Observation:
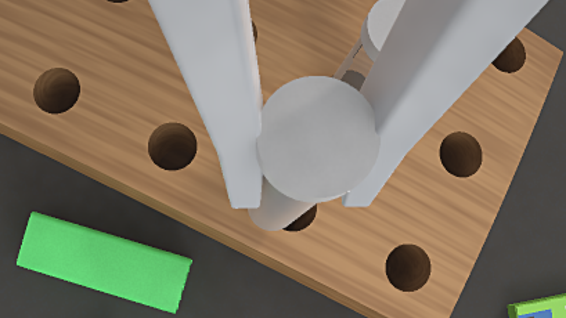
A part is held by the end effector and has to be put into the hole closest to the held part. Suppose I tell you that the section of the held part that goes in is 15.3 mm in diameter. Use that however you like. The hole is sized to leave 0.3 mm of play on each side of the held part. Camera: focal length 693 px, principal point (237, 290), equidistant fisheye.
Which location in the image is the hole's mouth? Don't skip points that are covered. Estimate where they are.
(292, 206)

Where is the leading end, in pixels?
(272, 206)

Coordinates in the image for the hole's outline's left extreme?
(267, 206)

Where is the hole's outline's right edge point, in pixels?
(317, 207)

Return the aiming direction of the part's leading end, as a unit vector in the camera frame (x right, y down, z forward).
[-0.01, -0.03, 1.00]

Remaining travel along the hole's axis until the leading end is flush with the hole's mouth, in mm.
Can't tell exactly when looking along the axis: probably 0 to 15 mm. A look from the side would settle it.

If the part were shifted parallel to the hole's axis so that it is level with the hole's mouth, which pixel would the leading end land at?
(270, 208)

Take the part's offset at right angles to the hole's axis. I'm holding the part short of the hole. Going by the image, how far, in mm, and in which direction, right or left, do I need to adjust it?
7 mm, right

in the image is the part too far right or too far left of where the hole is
too far left

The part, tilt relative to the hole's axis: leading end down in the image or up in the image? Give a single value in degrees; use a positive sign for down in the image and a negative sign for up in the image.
0

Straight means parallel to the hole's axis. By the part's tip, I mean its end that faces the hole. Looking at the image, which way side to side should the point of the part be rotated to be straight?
Left

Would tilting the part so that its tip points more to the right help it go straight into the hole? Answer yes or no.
no
